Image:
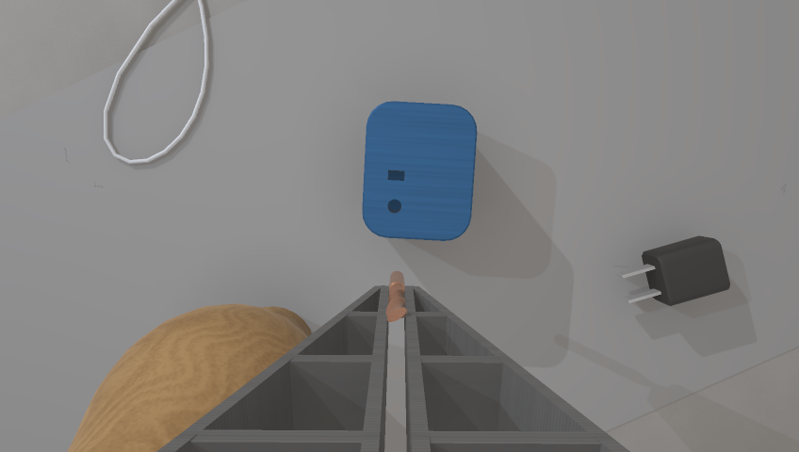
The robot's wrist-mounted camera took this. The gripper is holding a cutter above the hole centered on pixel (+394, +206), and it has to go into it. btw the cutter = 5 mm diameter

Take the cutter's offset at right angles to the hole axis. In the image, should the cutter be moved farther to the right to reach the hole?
No
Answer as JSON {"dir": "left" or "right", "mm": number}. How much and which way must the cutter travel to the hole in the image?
{"dir": "left", "mm": 1.0}
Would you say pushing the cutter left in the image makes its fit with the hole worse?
No
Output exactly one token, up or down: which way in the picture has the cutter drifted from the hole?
down
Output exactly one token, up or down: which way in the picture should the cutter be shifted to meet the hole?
up
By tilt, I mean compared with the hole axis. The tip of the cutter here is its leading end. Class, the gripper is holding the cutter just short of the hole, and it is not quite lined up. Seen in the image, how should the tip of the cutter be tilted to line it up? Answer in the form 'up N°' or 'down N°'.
up 4°
